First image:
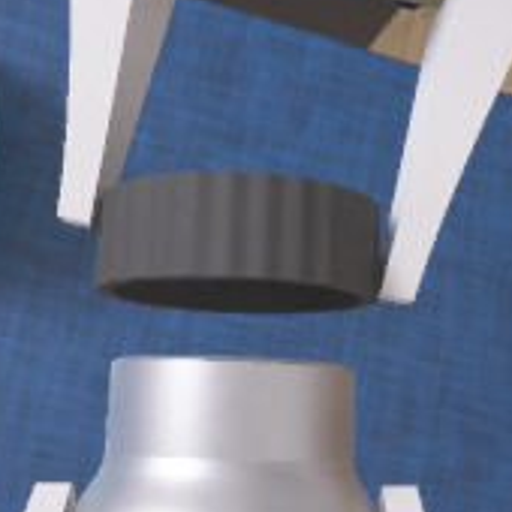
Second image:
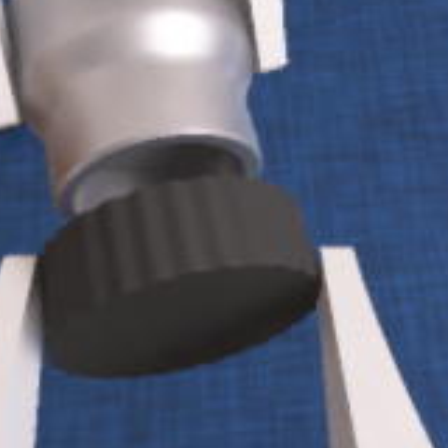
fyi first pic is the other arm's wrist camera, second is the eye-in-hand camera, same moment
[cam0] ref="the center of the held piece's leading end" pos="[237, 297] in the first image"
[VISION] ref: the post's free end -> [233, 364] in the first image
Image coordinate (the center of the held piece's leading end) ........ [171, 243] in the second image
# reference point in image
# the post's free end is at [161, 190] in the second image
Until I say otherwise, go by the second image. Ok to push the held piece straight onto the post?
Yes. It's lined up and straight, so guide it straight on.
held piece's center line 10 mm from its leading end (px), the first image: [240, 231]
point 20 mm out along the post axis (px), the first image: [238, 231]
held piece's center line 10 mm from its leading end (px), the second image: [184, 303]
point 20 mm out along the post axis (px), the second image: [186, 305]
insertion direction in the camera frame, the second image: [-0.24, -0.77, 0.59]
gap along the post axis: 9.8 mm
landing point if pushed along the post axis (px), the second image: [159, 189]
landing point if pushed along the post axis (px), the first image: [235, 364]

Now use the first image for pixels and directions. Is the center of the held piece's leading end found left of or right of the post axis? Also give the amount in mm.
right, 0.2 mm
